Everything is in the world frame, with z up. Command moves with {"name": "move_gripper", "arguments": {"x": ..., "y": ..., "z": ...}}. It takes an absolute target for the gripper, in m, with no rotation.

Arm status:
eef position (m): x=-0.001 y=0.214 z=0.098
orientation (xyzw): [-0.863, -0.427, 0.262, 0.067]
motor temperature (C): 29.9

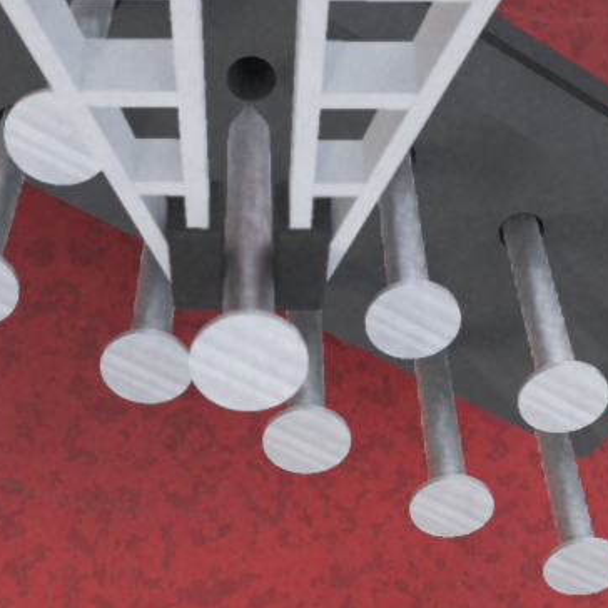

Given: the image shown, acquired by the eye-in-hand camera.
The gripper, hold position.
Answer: {"name": "move_gripper", "arguments": {"x": -0.001, "y": 0.214, "z": 0.098}}
